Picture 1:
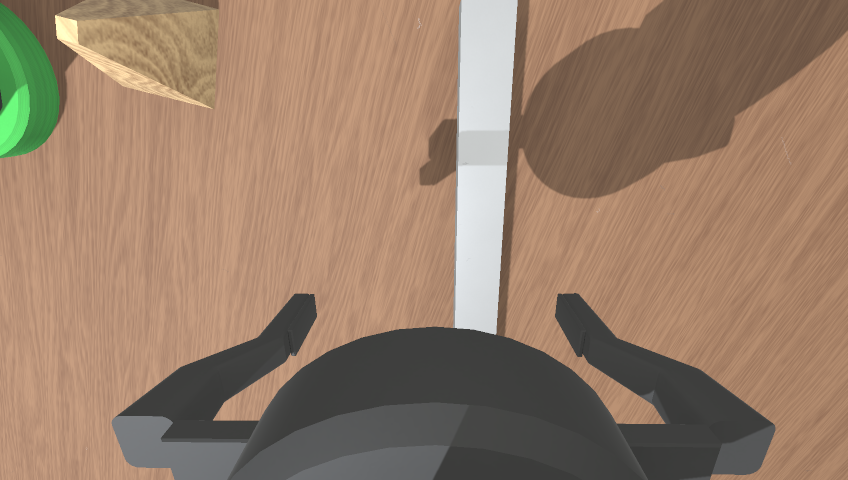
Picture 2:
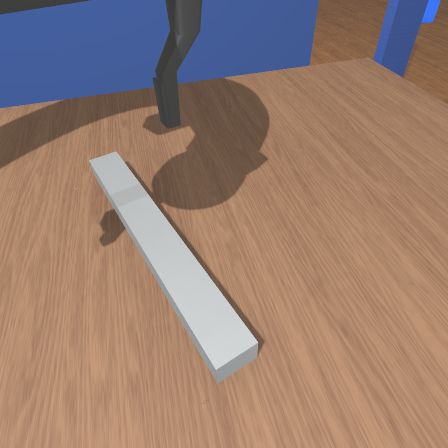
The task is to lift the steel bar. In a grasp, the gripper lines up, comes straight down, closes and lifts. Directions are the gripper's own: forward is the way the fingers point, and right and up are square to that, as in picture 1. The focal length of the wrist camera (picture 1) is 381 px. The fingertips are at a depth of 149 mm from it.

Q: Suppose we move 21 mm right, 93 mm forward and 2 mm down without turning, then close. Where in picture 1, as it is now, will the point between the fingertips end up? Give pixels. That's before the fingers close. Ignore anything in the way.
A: [469, 232]

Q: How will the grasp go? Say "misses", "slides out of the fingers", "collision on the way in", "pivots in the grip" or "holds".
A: holds

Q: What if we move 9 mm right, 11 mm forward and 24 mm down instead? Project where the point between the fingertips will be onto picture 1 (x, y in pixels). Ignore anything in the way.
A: [455, 340]

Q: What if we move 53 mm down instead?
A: [435, 411]

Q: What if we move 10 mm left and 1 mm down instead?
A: [410, 307]

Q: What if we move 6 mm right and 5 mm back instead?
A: [450, 312]

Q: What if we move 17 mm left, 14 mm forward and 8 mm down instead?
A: [396, 304]

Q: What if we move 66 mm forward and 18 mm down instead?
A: [434, 274]

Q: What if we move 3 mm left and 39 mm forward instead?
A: [428, 265]
